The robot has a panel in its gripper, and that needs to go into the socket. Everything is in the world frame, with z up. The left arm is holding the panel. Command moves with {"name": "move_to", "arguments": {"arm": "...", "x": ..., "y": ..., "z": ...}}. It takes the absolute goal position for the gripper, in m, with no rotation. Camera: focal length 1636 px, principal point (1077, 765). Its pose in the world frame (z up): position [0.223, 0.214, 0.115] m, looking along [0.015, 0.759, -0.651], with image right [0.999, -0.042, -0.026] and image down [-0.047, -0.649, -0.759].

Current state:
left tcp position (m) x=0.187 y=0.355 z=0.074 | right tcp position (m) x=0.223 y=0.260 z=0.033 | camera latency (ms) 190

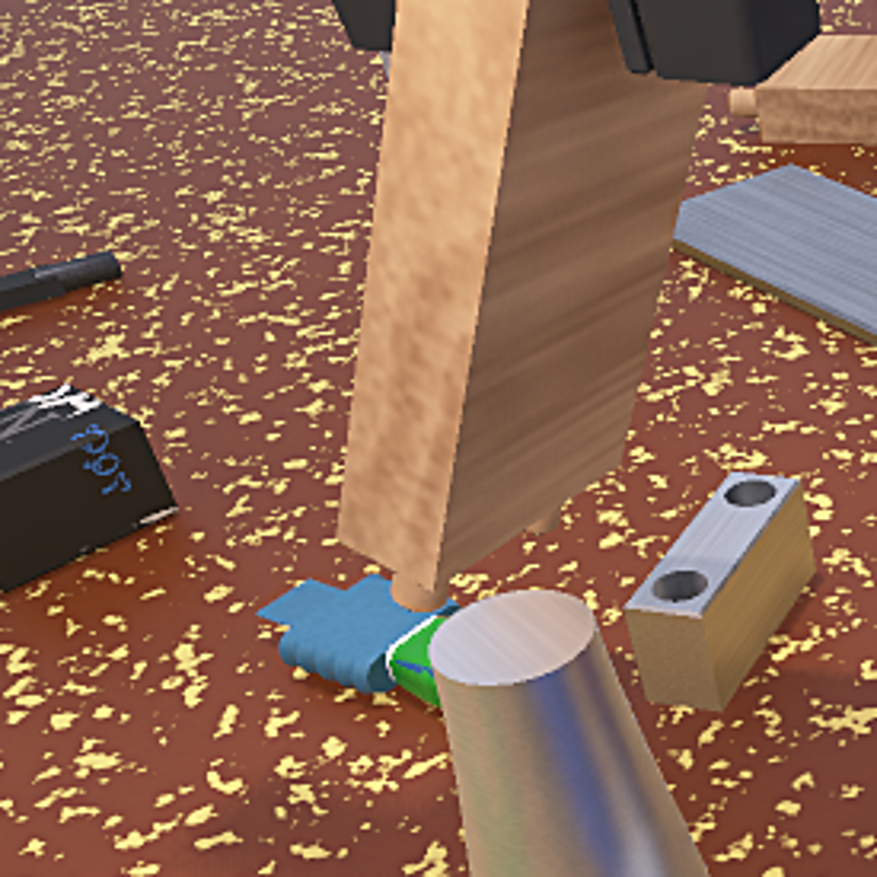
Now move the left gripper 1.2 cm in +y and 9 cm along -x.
{"name": "move_to", "arguments": {"arm": "left", "x": 0.097, "y": 0.367, "z": 0.074}}
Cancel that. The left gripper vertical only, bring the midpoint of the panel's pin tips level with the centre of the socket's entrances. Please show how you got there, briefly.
Now at x=0.187 y=0.355 z=0.074
Move by x=0.000 y=0.000 z=-0.009
x: 0.187 + 0.000 = 0.187
y: 0.355 + 0.000 = 0.355
z: 0.074 - 0.009 = 0.065
So: {"name": "move_to", "arguments": {"arm": "left", "x": 0.187, "y": 0.355, "z": 0.065}}
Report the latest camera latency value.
190 ms
